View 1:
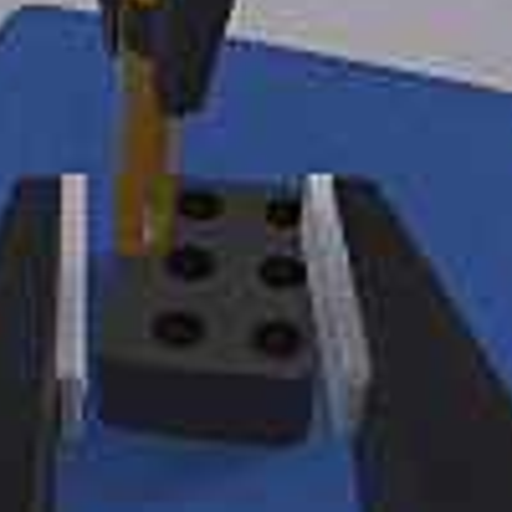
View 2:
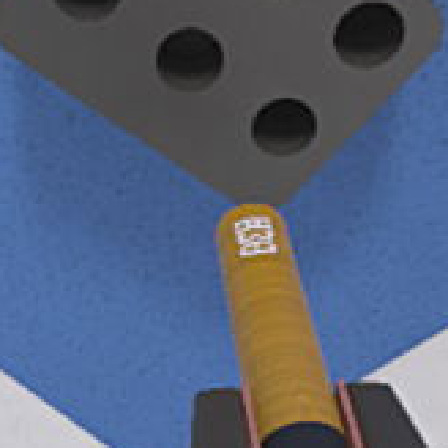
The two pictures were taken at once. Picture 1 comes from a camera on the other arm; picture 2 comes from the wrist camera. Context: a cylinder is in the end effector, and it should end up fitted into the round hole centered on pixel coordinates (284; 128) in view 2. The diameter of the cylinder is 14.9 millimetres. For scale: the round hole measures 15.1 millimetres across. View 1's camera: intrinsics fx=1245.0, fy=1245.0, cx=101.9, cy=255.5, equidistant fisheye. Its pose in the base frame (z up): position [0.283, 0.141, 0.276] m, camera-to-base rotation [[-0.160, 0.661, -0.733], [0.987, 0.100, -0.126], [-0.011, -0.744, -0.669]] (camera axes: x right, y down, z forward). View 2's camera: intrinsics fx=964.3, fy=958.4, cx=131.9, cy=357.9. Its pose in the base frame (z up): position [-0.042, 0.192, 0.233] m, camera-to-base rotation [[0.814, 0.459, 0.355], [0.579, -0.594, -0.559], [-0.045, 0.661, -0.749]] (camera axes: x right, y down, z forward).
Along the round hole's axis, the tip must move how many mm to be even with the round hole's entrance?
30.8 mm
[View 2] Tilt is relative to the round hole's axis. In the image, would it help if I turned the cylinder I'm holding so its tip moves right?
Yes
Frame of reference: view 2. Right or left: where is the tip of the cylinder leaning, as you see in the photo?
left
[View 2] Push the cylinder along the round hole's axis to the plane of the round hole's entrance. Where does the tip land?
(244, 160)
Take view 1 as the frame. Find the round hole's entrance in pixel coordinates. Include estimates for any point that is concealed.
(179, 328)
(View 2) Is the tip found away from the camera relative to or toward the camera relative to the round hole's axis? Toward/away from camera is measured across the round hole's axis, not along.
away
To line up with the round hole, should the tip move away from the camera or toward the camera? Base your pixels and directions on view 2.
toward
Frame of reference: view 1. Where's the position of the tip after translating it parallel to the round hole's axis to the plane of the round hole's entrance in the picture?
(137, 319)
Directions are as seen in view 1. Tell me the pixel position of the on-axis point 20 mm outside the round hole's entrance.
(181, 275)
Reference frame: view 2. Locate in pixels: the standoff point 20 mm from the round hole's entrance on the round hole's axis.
(290, 172)
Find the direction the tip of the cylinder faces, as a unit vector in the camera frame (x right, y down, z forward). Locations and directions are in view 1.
[-0.03, 0.69, 0.72]
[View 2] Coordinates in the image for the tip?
(250, 233)
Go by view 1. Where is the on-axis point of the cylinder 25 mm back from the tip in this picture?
(143, 165)
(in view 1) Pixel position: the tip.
(138, 236)
